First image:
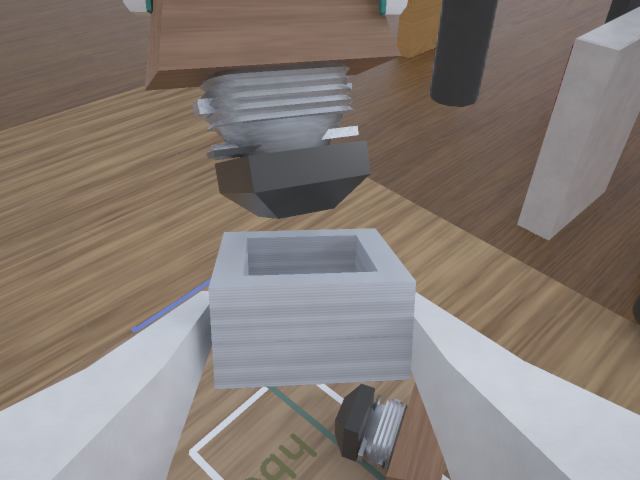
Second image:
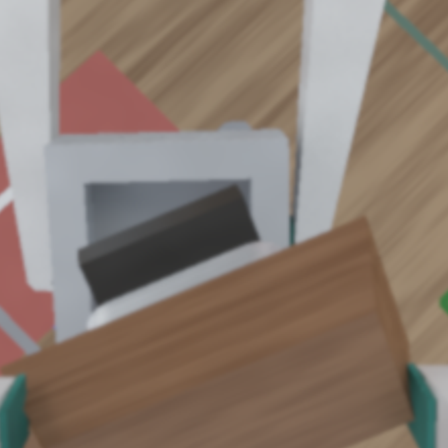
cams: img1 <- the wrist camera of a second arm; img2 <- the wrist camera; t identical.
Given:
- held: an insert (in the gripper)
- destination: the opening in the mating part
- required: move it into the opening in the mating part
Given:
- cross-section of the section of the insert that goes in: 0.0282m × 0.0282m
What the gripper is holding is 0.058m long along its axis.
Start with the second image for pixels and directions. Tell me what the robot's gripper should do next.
Tilt the insert's back end 8° left and 8° up in the image, pivoting on its tip. Turn it 20° clockwise, as seen from its back end. Move the insert 2.6 mm left. Then slide it straight in.

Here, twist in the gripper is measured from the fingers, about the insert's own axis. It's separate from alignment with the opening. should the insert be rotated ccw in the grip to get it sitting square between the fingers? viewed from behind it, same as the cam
no

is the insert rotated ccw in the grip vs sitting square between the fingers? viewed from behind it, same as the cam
yes
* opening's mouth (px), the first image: (306, 253)
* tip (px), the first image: (295, 212)
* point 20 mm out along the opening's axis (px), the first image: (305, 173)
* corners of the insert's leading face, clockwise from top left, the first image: (258, 216), (309, 207), (333, 208), (278, 218)
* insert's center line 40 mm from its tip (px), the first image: (269, 43)
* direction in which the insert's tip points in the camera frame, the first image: [0.14, 0.98, 0.15]
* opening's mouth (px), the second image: (170, 262)
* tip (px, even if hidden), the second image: (183, 275)
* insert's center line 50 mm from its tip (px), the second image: (226, 405)
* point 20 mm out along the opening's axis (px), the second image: (166, 286)
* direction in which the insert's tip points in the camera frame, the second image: [-0.15, -0.38, 0.91]
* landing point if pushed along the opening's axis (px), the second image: (185, 263)
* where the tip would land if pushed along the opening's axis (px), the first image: (295, 253)
